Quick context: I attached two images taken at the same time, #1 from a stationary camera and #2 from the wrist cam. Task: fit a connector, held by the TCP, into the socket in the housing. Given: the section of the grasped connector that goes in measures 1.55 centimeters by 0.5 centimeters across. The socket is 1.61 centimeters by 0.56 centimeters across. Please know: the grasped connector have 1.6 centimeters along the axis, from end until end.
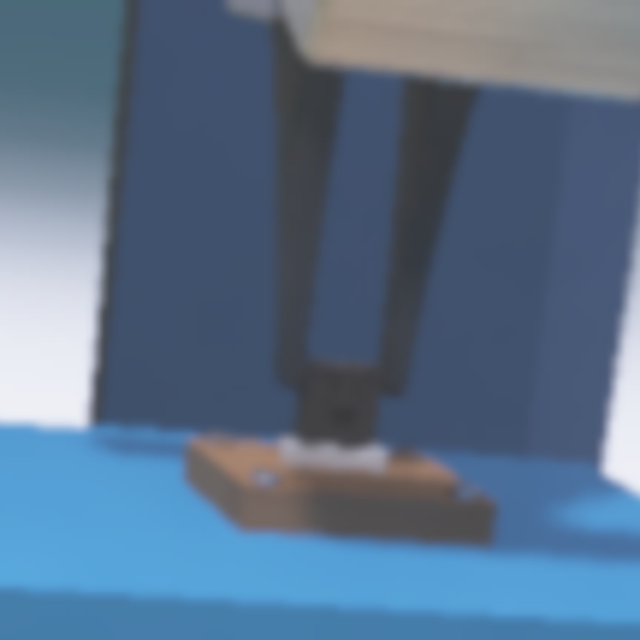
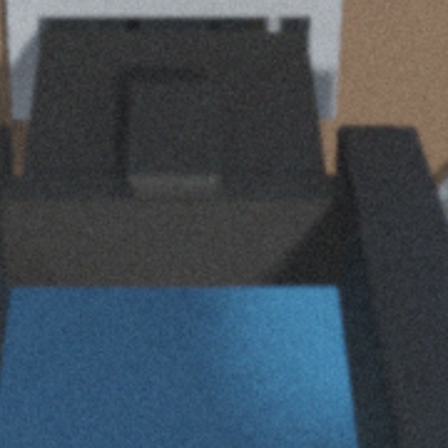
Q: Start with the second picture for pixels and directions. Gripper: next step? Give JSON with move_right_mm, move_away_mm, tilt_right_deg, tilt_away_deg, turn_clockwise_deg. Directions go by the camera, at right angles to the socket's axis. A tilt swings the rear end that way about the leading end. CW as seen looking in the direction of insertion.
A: {"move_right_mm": 0.0, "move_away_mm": 0.0, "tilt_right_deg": 0, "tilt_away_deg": 0, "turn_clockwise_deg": 0}

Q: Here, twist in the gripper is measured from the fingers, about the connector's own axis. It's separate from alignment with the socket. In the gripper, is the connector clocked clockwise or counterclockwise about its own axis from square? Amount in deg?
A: 0°

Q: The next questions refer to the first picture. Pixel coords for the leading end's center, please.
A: (333, 442)

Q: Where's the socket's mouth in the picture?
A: (333, 446)

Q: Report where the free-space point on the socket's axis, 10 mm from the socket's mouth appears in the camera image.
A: (338, 395)

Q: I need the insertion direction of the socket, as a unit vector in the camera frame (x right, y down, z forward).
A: [-0.12, 0.96, 0.26]

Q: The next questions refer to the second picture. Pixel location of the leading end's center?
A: (174, 64)

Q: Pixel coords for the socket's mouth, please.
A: (174, 56)

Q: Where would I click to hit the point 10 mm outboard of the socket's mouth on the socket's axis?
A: (174, 162)

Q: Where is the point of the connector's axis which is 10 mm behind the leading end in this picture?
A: (174, 172)

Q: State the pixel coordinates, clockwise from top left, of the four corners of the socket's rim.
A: (37, 16), (311, 16), (307, 95), (40, 95)

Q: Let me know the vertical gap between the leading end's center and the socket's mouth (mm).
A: 0.8

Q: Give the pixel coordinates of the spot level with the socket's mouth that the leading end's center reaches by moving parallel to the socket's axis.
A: (174, 56)

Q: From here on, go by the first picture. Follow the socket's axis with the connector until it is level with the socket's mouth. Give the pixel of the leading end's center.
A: (333, 446)
